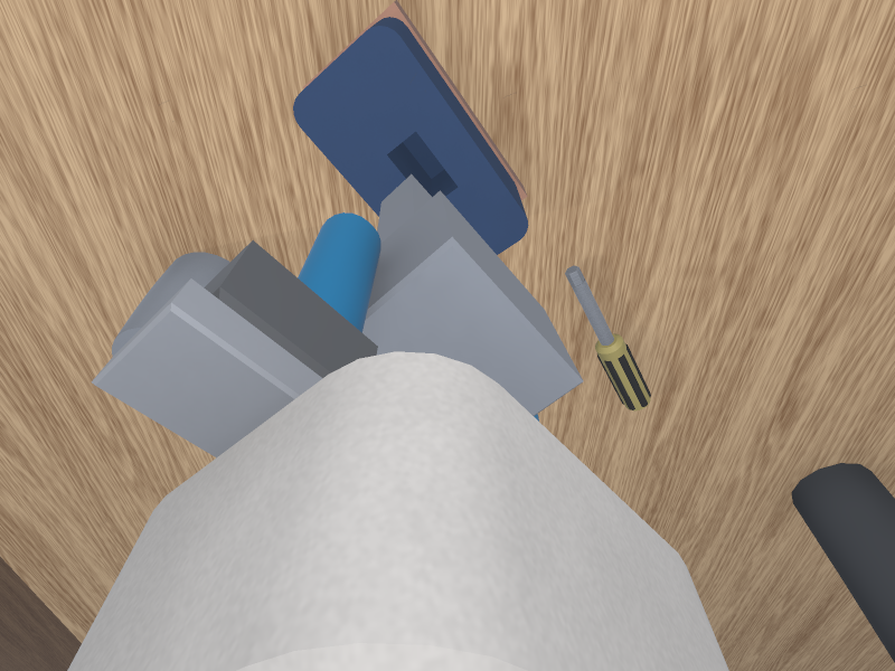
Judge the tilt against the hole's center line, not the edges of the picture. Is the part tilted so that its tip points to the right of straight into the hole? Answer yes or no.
no
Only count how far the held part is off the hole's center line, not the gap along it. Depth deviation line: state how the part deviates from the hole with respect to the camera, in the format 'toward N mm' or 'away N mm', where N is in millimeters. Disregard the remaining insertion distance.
away 7.3 mm
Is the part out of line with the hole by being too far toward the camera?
No
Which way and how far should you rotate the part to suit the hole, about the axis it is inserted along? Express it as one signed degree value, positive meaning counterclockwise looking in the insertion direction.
-4°
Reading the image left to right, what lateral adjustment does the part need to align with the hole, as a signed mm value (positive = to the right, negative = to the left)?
-1.4 mm
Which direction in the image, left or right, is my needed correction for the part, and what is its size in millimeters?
Left, 1.4 mm
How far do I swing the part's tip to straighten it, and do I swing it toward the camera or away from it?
7°, toward the camera
